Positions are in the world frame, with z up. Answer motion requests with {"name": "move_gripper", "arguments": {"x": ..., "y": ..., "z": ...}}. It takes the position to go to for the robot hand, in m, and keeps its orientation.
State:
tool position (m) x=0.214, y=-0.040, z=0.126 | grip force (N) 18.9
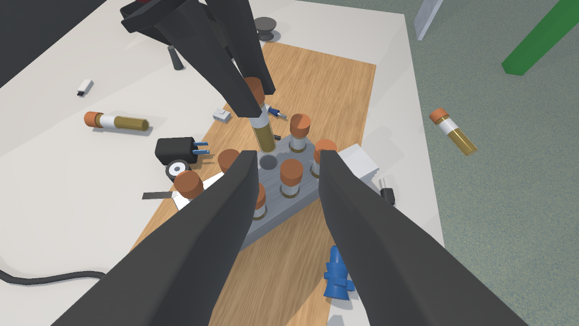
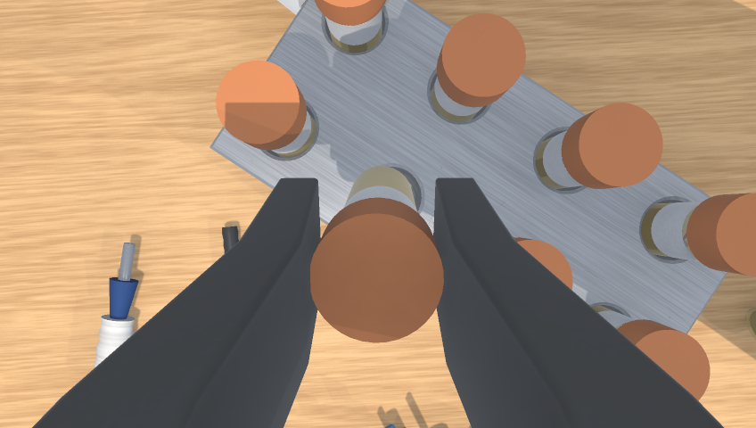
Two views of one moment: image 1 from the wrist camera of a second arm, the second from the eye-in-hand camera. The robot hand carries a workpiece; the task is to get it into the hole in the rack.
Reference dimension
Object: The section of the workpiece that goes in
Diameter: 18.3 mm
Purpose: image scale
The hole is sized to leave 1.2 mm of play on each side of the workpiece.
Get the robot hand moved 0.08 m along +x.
{"name": "move_gripper", "arguments": {"x": 0.294, "y": -0.040, "z": 0.126}}
